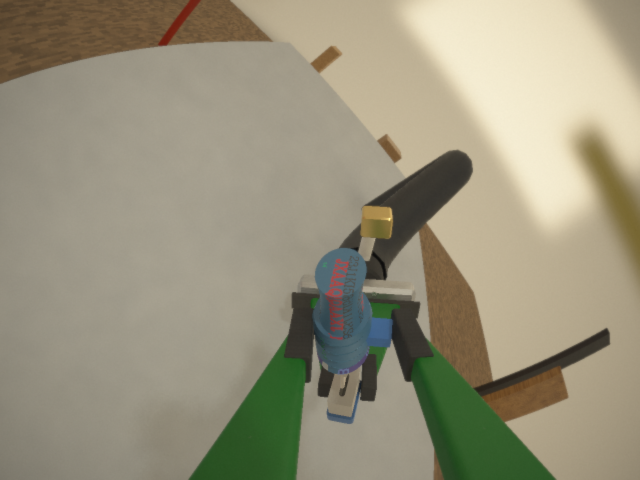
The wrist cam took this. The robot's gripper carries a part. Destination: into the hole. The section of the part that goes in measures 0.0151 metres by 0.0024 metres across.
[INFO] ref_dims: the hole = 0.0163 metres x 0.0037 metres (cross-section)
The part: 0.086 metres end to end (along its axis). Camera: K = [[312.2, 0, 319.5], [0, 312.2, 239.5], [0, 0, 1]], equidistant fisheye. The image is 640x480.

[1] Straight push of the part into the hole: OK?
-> Not yet. Turn the part 4° clockwise, as seen from its back end. Then push it straight in.
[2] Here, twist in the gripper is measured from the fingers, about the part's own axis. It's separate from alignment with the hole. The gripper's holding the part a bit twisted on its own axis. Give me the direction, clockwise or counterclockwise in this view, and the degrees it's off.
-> Clockwise, 10°
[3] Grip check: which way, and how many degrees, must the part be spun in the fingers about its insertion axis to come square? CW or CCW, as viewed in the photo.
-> CCW 10°
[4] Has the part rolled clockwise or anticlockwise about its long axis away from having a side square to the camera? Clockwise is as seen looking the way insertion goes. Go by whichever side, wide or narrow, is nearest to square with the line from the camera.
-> clockwise
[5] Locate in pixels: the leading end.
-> (344, 377)
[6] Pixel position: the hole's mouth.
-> (344, 384)
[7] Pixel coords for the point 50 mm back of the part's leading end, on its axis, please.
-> (342, 328)
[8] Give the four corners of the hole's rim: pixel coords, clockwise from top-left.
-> (344, 373), (350, 374), (344, 396), (338, 395)
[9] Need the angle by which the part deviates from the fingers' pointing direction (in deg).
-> 68°
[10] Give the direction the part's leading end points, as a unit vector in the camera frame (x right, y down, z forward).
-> [0.07, 0.79, 0.61]
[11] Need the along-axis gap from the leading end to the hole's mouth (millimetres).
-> 10 mm
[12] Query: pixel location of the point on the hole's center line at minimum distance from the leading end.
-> (344, 377)
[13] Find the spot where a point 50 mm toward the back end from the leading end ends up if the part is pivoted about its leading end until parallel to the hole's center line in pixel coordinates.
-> (342, 328)
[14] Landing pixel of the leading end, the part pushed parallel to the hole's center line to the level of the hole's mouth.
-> (344, 384)
